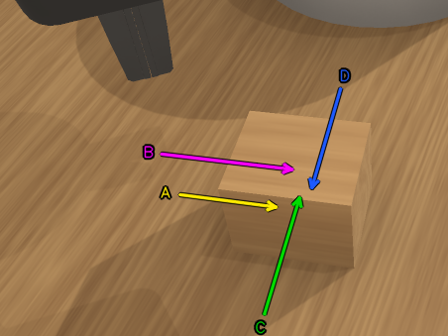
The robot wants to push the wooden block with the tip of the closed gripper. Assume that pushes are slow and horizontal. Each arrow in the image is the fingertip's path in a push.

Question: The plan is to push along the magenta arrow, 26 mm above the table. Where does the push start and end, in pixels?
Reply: From (161, 154) to (291, 169)

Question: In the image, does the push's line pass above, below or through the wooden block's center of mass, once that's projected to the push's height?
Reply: Through it

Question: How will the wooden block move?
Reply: It slides along with almost no turn.
